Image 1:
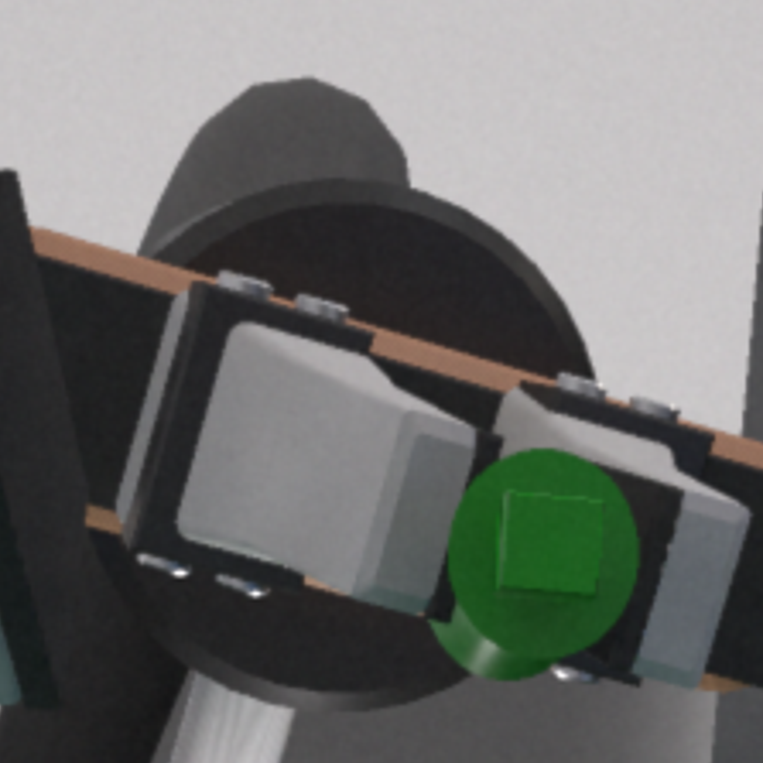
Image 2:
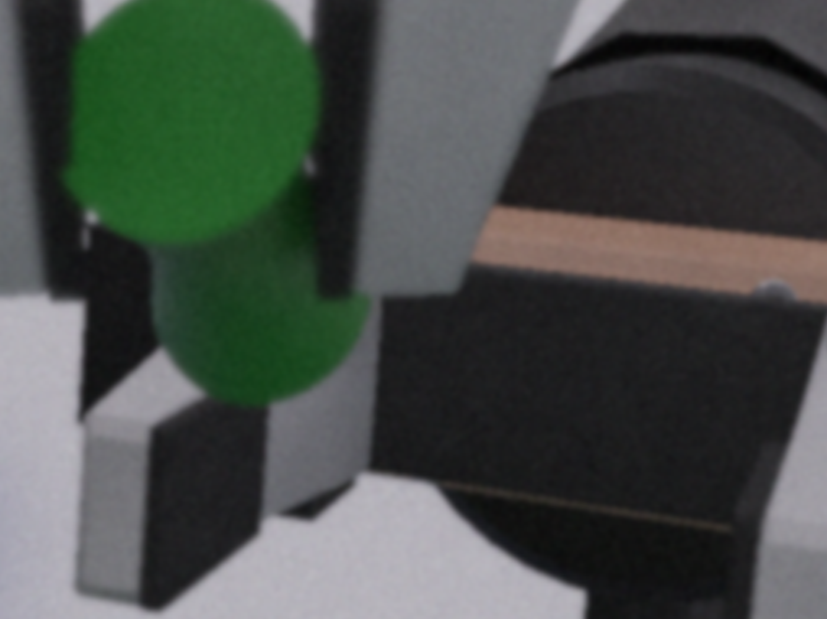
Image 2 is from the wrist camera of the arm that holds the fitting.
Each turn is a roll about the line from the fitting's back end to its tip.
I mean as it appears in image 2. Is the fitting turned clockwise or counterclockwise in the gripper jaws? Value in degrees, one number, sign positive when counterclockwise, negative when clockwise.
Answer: -9
